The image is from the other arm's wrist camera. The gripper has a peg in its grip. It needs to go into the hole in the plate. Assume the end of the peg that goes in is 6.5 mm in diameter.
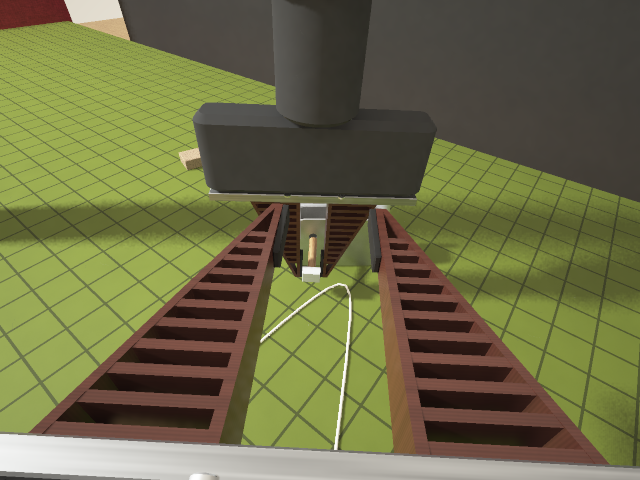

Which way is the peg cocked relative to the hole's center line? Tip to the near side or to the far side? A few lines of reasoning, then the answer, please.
If it were straight, the peg would be seen about 42° from end-on
It's seen about 55° from end-on
Its tail end leans 55 - 42 = 13° to the far side, so its tip points to the near side
Answer: near side

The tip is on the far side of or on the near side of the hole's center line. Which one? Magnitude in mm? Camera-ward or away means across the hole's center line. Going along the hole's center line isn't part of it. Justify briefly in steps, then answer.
Tip at (313, 239), hole at (313, 236)
Gap along the axis ≈ 2.5 mm
Pushed straight in, it lands at (313, 237)
Its miss has a component of 0.4 px to the far side
Scale that way ≈ 0.87 px/mm
Offset = 0.4 / 0.87 = 0.5 mm
Answer: far side, 0.5 mm

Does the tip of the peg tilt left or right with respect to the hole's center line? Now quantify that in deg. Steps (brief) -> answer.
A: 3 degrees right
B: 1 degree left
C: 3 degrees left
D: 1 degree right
Tip at (313, 239)
30 mm back along its center line: (311, 269)
If it were straight, that would be at (313, 264)
The difference has a component of 2.2 px left
At about 1.26 px/mm, that's 2.2 / 1.26 = 1.7 mm
Its tail end leans asin(1.7 / 30) = 3° that way, so its tip points right
Answer: A
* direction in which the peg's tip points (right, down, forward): [0.03, -0.82, 0.58]
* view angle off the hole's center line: 42 degrees
